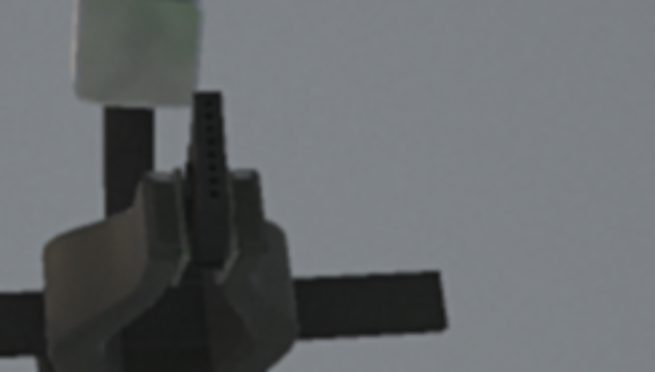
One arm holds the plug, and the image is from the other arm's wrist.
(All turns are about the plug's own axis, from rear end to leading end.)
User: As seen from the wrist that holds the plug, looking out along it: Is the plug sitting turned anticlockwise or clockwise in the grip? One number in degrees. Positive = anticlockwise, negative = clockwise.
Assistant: 4
